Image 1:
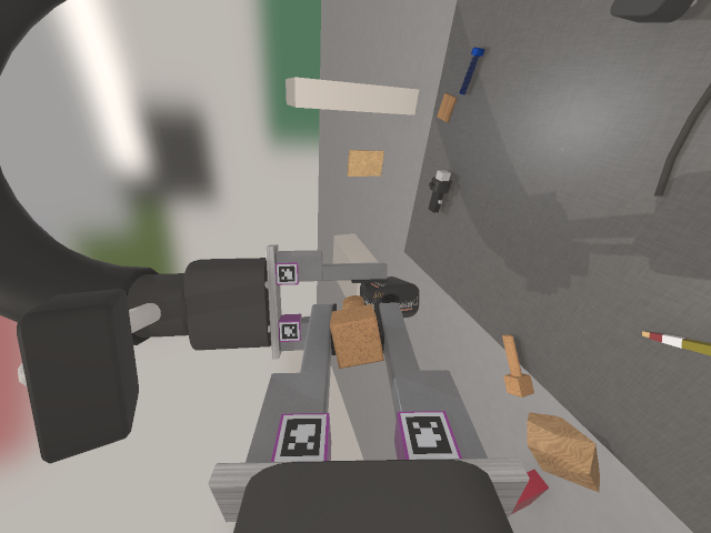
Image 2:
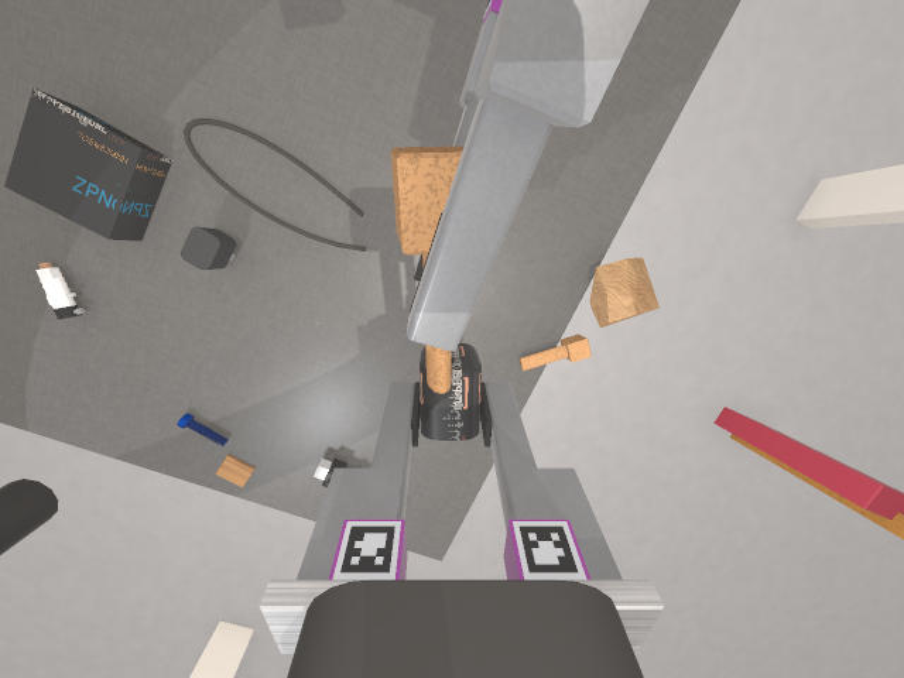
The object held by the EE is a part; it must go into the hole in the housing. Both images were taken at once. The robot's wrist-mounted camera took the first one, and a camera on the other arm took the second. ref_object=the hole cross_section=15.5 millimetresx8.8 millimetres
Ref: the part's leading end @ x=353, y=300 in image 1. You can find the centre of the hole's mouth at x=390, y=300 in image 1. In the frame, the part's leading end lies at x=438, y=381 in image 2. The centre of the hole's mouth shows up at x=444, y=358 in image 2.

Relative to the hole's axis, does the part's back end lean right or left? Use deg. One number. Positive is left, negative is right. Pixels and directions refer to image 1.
+17
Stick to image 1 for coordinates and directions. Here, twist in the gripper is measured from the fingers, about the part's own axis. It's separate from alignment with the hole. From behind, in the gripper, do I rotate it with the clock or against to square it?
with
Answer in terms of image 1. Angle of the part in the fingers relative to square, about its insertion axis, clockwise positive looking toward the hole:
-10°
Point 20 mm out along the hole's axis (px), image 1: x=403, y=307
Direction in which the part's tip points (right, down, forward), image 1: [0.00, -0.14, 0.99]
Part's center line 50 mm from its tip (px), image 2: x=437, y=244
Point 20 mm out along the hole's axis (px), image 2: x=444, y=314
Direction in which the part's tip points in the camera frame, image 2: [0.01, 0.84, 0.54]
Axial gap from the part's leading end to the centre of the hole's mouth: 2.0 mm
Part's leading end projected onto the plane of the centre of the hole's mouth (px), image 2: x=438, y=386
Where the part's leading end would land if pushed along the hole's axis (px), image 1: x=352, y=300
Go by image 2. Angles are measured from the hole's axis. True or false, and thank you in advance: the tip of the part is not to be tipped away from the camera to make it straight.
True
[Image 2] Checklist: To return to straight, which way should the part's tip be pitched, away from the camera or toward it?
The tip should be pitched 17° toward the camera.
